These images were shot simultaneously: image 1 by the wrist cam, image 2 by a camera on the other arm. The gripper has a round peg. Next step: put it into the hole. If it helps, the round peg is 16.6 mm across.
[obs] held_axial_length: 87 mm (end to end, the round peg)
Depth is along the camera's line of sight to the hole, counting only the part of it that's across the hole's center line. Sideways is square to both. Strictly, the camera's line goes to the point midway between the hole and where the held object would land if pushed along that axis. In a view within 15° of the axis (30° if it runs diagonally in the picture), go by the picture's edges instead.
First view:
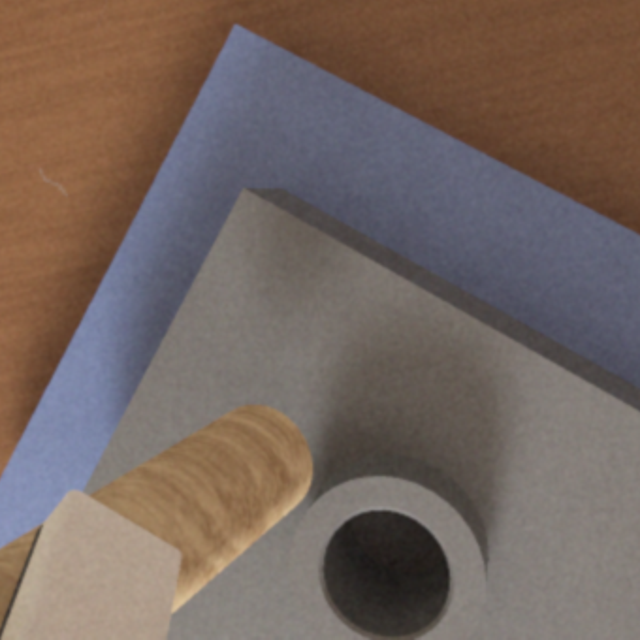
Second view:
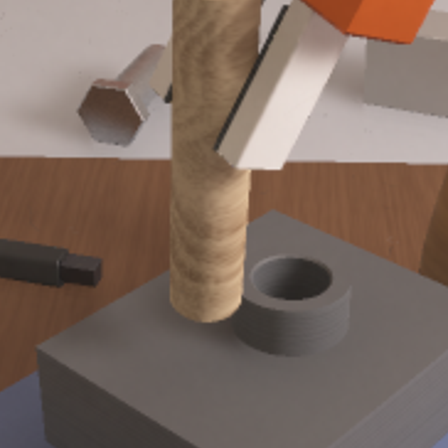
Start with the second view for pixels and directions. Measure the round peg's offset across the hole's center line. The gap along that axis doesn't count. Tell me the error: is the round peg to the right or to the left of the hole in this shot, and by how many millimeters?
To the left, 20.1 millimeters
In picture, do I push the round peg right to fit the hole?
Yes
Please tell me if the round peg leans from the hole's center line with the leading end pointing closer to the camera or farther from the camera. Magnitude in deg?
farther, 13.3°
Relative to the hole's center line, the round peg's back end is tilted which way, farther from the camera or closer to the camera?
closer
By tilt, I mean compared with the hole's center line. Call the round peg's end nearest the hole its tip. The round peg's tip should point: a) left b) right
b
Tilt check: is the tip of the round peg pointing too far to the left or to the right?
left
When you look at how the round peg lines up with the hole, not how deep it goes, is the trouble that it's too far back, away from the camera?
No
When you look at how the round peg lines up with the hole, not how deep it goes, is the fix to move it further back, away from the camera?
Yes
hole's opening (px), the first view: [385, 574]
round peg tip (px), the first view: [260, 459]
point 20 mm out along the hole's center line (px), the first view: [366, 630]
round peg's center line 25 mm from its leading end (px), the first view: [174, 521]
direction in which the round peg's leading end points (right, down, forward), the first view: [0.46, -0.09, 0.88]
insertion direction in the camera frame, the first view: [0.26, 0.00, 0.97]
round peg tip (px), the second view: [205, 294]
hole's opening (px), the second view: [291, 276]
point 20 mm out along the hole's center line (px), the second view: [294, 204]
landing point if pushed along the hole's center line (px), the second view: [205, 309]
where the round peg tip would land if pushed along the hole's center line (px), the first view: [267, 452]
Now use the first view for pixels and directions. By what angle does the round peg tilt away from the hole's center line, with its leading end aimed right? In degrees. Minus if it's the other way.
+8.2
